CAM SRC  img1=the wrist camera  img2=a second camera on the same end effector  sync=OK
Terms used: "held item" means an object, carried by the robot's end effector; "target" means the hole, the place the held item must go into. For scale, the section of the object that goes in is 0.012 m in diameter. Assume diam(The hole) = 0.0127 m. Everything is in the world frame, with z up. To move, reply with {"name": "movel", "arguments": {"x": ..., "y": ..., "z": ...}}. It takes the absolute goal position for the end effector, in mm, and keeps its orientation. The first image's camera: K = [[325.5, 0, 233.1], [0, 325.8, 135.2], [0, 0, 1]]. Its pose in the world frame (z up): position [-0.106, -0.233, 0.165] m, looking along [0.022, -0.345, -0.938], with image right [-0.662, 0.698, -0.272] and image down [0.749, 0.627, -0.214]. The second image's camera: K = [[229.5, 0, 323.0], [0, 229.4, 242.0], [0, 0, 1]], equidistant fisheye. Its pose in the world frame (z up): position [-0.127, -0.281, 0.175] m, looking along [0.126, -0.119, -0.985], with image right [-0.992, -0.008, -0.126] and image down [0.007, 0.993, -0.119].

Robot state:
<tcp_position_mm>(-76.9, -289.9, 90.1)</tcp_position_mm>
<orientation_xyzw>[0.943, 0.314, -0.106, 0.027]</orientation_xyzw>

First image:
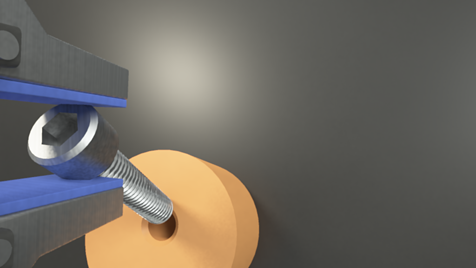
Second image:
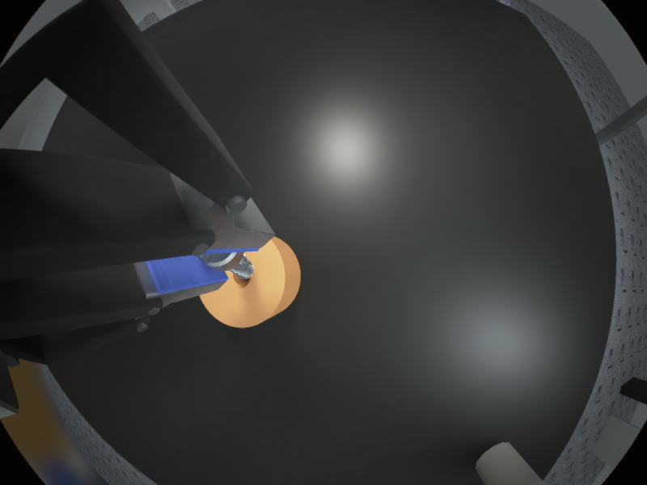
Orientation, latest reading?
[0.943, 0.314, -0.106, 0.027]

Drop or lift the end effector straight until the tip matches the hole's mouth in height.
{"name": "movel", "arguments": {"x": -76.9, "y": -289.9, "z": 88.2}}

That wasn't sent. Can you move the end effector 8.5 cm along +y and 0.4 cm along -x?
{"name": "movel", "arguments": {"x": -80.9, "y": -204.9, "z": 90.1}}
